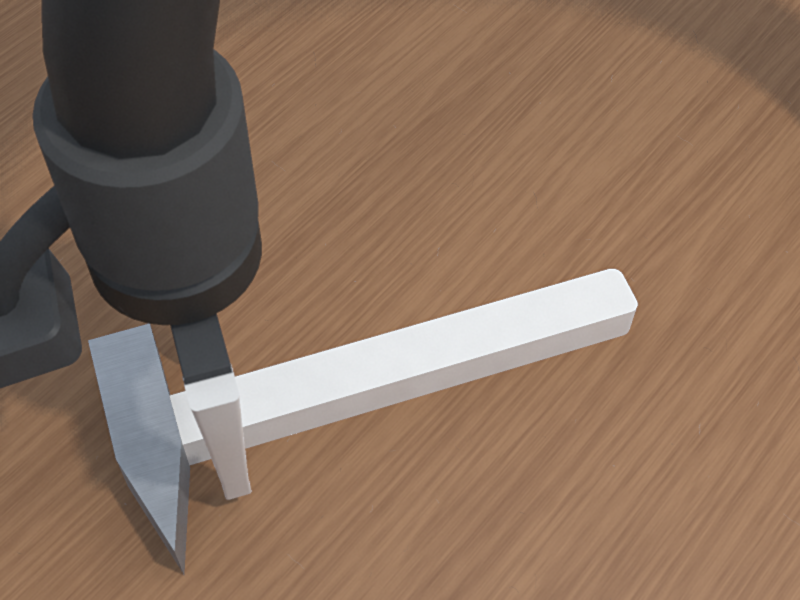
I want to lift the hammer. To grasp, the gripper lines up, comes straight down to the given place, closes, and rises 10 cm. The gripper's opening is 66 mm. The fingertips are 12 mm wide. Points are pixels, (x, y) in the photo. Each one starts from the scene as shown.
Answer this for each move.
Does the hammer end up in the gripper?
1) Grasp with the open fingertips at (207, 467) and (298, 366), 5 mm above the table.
No.
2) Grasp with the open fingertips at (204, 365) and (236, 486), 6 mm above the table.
Yes.
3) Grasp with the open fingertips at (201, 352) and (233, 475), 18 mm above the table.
Yes.
